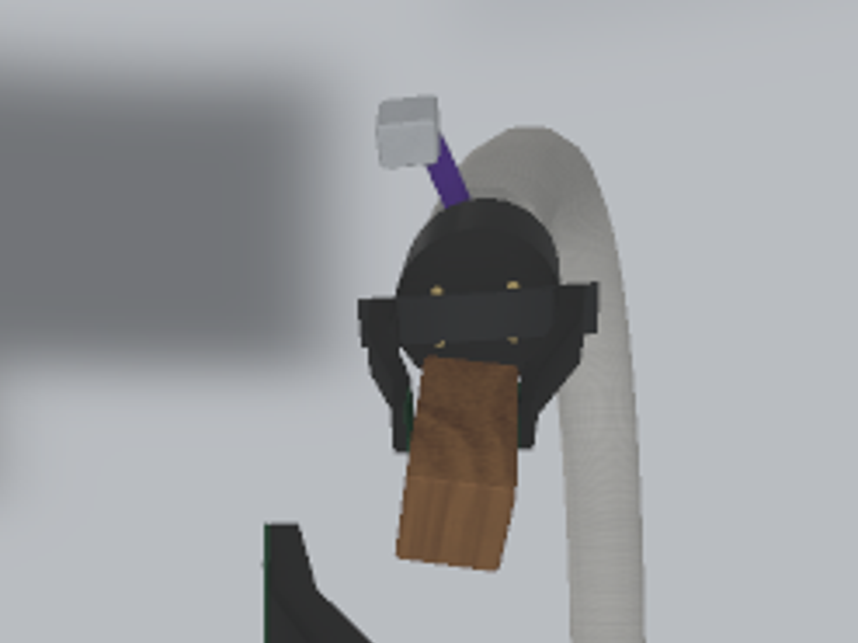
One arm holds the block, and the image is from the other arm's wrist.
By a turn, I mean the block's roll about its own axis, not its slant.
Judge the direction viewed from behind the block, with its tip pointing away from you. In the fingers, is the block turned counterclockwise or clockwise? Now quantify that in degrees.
11 deg counterclockwise
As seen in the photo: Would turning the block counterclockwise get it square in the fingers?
Yes
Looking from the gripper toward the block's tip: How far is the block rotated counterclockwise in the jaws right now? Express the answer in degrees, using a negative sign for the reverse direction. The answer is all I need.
+11
